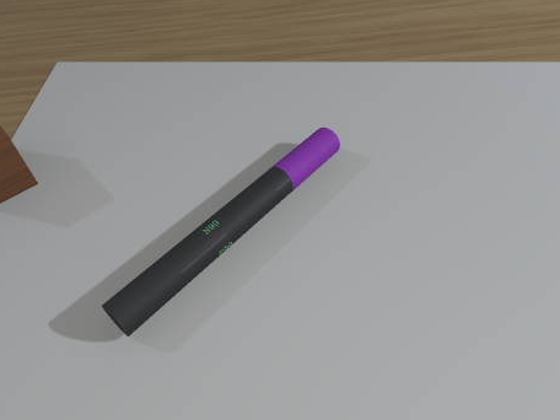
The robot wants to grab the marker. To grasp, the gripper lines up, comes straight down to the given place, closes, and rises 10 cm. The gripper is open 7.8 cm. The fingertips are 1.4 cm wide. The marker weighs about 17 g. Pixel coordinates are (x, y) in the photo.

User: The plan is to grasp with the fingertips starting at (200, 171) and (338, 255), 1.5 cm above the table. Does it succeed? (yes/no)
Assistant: no
